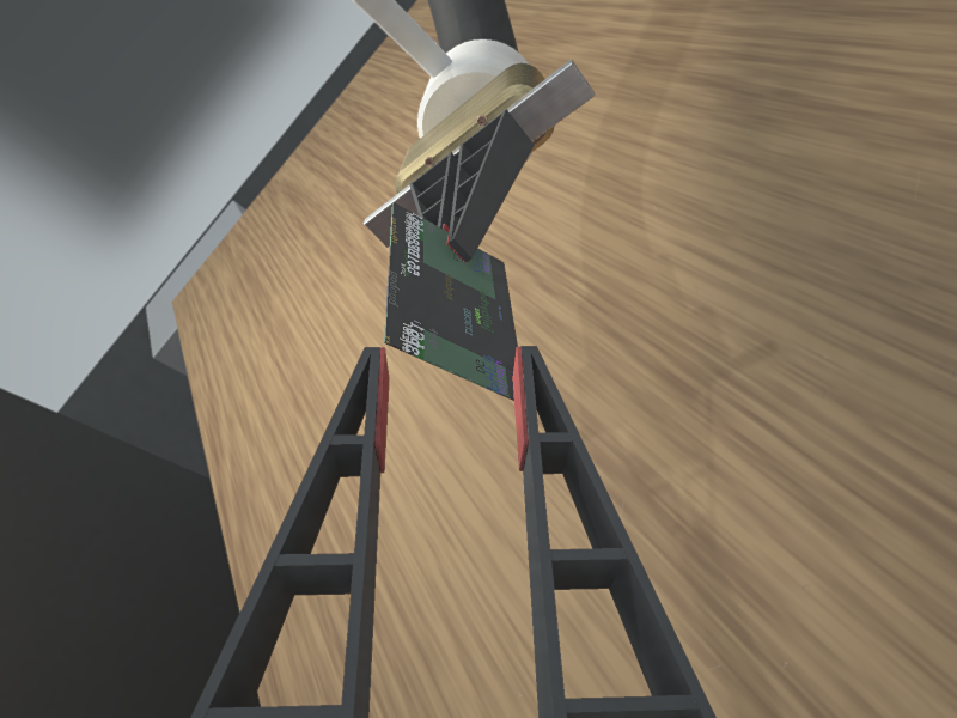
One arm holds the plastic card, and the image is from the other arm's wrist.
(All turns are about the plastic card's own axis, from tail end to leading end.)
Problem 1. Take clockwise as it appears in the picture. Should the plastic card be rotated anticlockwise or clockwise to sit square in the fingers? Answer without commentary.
clockwise
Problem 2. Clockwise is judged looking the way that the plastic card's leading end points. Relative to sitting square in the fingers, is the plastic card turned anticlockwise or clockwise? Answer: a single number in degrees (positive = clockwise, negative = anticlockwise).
16
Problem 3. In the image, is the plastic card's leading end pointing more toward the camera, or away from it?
toward
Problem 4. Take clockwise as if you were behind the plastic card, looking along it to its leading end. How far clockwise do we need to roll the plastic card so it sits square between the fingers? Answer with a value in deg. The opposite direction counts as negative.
-16
